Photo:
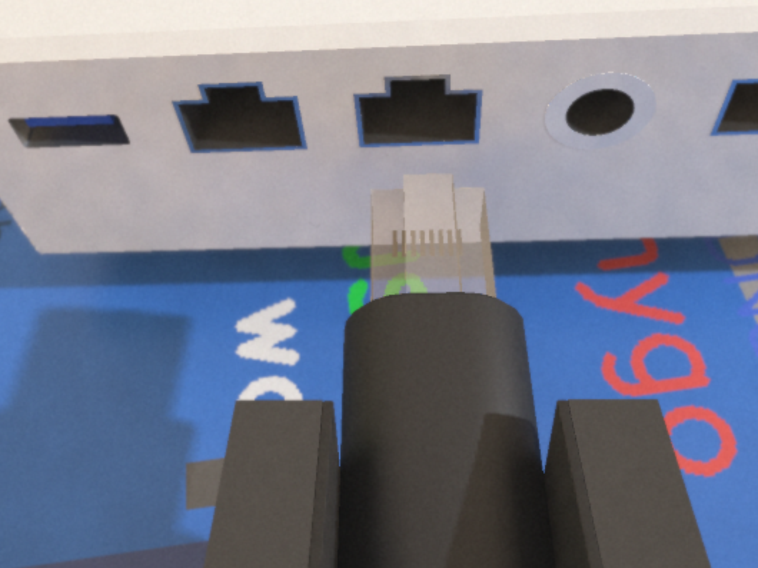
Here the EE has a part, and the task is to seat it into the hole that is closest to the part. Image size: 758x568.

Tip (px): (426, 207)
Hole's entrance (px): (418, 119)
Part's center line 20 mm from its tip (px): (435, 376)
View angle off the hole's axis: 46.3 deg
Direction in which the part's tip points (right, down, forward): [0.00, -0.79, 0.61]
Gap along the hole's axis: 8.0 mm
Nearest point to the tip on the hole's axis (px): (420, 177)
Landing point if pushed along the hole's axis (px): (425, 150)

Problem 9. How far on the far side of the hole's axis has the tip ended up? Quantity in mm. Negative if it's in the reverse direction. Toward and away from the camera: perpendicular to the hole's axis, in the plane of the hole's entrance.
5.1

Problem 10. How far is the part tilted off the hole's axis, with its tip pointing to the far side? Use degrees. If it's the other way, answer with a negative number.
2.1

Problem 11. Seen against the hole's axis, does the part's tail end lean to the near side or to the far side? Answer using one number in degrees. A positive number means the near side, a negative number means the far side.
2.1

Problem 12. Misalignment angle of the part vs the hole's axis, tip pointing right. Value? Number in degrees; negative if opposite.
-0.7
